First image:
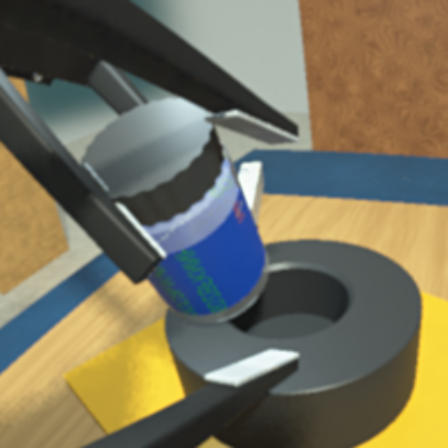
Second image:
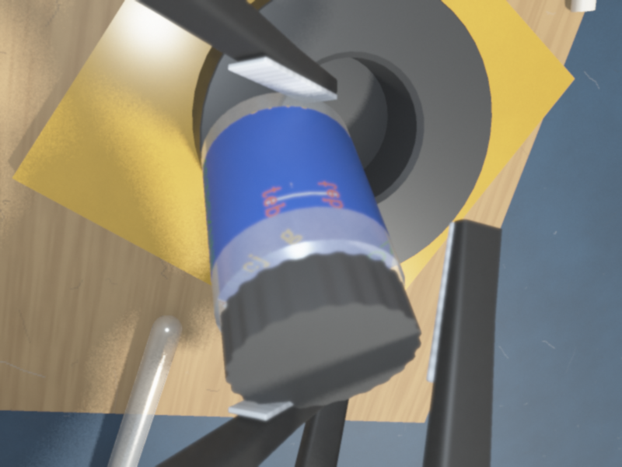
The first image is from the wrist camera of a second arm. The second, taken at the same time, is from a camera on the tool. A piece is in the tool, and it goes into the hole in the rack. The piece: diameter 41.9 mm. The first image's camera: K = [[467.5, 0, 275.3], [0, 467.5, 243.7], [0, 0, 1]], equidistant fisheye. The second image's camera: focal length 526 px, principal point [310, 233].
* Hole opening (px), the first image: [286, 296]
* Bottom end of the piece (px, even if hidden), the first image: [215, 276]
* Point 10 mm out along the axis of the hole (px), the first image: [284, 273]
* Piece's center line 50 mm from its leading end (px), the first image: [164, 183]
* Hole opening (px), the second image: [350, 137]
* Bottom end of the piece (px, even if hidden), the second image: [276, 153]
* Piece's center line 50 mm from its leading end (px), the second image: [310, 296]
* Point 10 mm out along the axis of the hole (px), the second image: [361, 143]
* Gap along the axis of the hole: 10 mm
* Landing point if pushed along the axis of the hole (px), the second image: [269, 145]
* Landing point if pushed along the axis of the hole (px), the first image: [220, 298]

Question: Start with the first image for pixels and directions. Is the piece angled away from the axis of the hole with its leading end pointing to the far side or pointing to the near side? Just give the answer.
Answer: Far side

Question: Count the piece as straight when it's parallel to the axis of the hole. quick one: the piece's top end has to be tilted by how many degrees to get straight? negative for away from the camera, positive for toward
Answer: -24°

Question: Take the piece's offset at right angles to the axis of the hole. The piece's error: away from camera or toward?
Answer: Away from the camera.

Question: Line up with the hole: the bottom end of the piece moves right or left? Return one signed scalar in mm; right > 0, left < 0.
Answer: 25

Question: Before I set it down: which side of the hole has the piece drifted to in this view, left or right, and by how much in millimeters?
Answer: Left, 25 millimeters

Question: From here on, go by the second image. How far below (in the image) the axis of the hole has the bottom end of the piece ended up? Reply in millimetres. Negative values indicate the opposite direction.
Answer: 1

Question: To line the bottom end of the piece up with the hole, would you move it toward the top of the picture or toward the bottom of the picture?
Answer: Up
